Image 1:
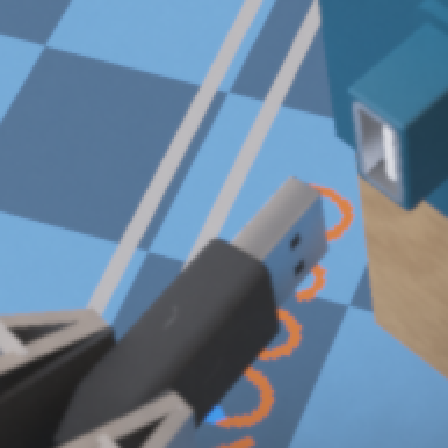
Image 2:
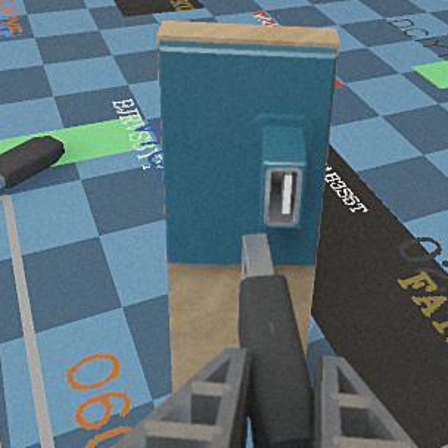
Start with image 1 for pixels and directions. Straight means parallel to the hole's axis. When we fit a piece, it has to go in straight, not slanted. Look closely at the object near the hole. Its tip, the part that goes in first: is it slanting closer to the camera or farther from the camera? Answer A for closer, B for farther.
B
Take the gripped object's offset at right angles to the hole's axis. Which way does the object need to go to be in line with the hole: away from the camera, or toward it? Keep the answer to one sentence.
It needs to go toward the camera.
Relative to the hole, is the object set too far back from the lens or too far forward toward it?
Too far back from the lens, 11 mm.
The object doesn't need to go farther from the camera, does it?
No, it doesn't.
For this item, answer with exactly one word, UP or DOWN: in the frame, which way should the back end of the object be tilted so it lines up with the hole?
UP
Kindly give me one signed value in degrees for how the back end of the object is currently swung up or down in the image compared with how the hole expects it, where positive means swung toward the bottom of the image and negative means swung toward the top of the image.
+7°
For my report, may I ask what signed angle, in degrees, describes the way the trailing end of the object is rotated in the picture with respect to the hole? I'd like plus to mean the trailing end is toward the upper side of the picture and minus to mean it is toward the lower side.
-7°
